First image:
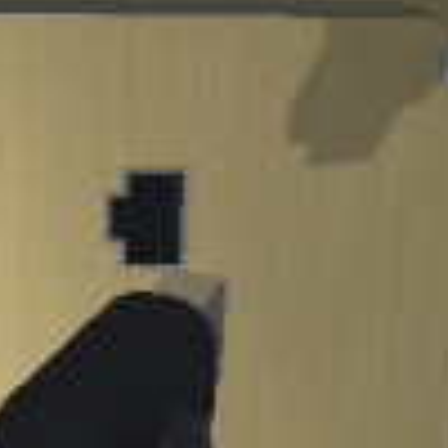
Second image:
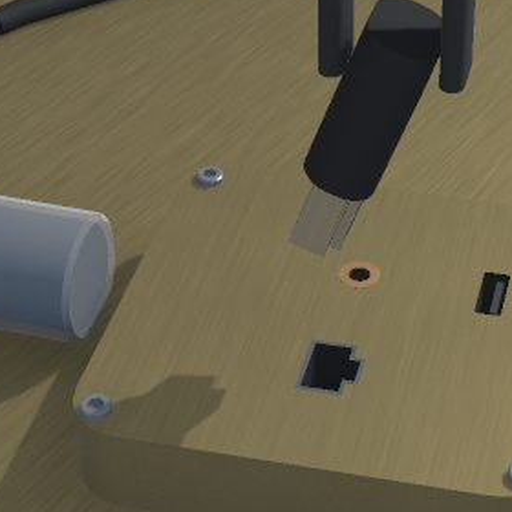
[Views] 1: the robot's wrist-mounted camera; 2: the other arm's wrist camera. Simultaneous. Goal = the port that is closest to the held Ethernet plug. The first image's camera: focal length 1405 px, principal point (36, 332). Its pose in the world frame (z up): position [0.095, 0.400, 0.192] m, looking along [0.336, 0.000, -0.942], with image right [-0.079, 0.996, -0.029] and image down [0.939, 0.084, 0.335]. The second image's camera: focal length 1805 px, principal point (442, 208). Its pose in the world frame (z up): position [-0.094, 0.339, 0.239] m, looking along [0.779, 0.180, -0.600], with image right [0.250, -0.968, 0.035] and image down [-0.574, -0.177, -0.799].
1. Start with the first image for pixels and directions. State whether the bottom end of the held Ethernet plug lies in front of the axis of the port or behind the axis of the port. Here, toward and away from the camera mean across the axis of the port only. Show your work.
The first image: tip at (195, 322), port at (154, 218)
The second image: tip at (313, 230), port at (326, 366)
Let g be the gap along the axis, d the offset away from the first image's camera, and s the offset to the right in the first image
s ≈ 2.2 mm
In the first image it looks 12.1 mm out along the axis: 0.26 g + 0.96 d - 0.02 s = 12.1
In the second image it looks 23.9 mm out along the axis: 0.74 g + 0.67 d = 23.9
Solving: g = 27.6 mm, d = 5.2 mm
Final answer: Behind
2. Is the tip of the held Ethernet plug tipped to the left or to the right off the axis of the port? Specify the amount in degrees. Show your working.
Tip at (195, 322)
30 mm back along its center line: (107, 426)
If it were straight, that would be at (221, 431)
The difference has a component of 111.0 px to the left
At about 10.99 px/mm, that's 111.0 / 10.99 = 10.1 mm
Its back end leans asin(10.1 / 30) = 20° that way, so its tip points to the right
Final answer: 20° right
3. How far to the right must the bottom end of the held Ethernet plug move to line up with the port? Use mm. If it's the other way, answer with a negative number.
-2.2
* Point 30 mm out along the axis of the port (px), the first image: (168, 290)
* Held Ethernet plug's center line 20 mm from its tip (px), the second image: (352, 147)
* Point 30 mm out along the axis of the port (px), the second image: (326, 237)
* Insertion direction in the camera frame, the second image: [-0.03, 0.80, 0.60]
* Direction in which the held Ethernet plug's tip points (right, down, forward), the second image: [-0.37, 0.71, 0.59]
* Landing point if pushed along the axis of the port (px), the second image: (314, 348)
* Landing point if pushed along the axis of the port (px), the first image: (179, 252)
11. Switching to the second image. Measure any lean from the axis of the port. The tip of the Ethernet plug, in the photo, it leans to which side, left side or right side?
left
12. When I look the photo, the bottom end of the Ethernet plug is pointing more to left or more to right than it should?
left
